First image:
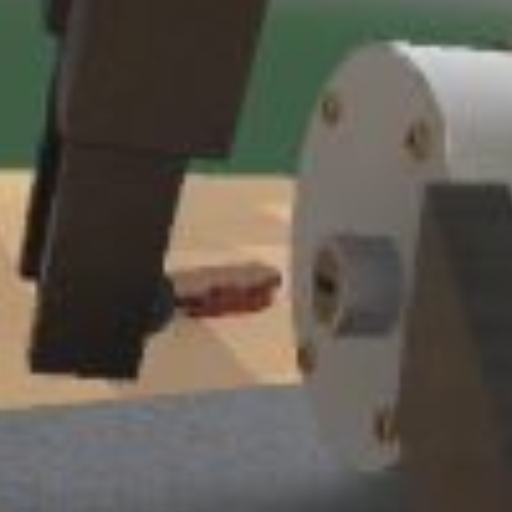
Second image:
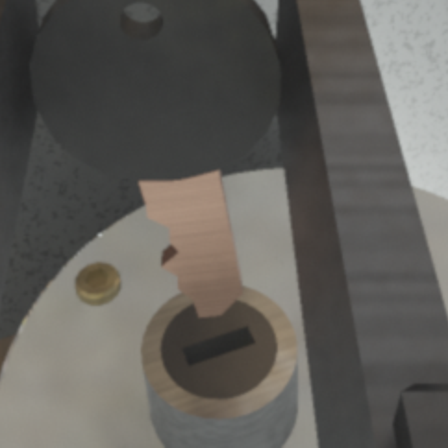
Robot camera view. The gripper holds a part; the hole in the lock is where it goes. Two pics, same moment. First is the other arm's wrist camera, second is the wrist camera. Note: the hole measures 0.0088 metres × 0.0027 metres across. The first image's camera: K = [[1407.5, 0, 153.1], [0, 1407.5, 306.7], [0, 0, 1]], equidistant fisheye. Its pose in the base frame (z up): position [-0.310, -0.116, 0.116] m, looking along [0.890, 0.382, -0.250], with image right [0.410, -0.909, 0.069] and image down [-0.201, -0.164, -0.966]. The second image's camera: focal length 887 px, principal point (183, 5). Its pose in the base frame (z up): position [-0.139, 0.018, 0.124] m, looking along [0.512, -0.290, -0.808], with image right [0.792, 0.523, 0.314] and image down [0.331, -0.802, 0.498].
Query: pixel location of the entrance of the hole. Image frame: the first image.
(325, 285)
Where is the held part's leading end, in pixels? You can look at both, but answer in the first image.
(279, 277)
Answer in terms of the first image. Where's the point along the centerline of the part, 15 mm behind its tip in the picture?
(201, 286)
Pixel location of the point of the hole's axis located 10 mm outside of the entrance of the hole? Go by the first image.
(275, 285)
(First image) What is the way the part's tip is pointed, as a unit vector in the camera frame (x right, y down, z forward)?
[0.95, -0.11, 0.29]
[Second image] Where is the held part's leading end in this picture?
(209, 308)
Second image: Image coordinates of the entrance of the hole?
(218, 345)
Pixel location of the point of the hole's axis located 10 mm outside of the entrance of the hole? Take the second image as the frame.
(213, 292)
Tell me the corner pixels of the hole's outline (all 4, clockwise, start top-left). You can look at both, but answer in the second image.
(181, 348), (247, 326), (255, 343), (188, 366)
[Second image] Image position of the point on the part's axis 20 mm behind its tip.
(179, 175)
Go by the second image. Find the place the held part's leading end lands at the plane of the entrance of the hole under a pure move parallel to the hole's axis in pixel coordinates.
(214, 359)
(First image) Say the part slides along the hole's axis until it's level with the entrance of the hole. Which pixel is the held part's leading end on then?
(328, 278)
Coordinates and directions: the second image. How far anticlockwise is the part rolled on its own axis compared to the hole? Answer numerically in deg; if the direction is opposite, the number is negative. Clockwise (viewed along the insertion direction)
-19
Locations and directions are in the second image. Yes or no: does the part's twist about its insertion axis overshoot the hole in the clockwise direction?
Yes
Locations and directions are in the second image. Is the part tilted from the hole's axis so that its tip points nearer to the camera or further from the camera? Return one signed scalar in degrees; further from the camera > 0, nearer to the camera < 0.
-4
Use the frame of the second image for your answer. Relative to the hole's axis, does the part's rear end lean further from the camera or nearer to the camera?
further
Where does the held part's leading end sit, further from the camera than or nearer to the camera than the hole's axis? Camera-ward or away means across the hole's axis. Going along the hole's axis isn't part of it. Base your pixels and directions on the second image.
nearer
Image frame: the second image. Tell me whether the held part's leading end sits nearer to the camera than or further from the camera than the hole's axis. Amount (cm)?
0.19 cm nearer
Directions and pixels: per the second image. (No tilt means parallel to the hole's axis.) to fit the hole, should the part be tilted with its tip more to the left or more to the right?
left
